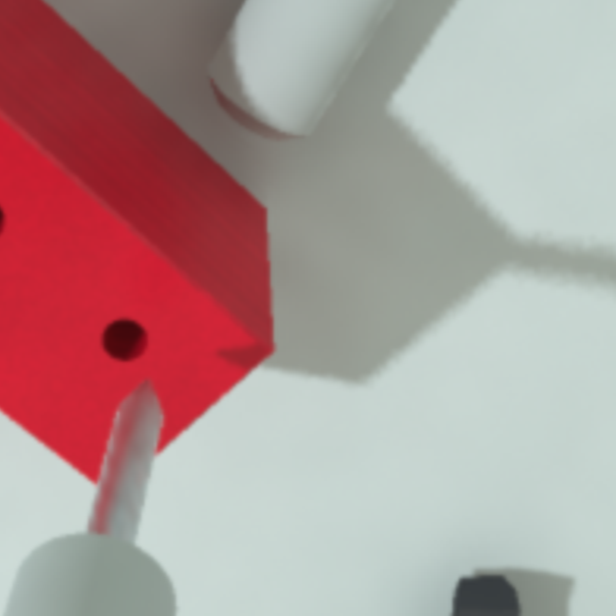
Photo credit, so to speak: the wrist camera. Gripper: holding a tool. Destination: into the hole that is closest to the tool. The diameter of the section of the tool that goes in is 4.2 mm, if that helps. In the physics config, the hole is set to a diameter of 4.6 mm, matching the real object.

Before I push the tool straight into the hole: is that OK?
Not yet. Swing the tool's tail end 5 degrees right, pivoting on its tip. Shift the tool 0.25 cm left. Then slide it straight in.
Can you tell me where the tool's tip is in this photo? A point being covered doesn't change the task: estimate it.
x=148, y=381
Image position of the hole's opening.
x=124, y=340
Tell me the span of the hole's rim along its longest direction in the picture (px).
47
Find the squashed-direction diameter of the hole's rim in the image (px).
42
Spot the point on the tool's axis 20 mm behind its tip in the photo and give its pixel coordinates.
x=118, y=501
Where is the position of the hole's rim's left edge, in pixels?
x=101, y=338
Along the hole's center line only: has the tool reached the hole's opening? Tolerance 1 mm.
no
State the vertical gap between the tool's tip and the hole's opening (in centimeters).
0.71
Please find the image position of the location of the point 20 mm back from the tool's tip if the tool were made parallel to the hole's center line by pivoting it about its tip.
x=139, y=505
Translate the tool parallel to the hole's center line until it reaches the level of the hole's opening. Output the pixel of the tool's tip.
x=151, y=343
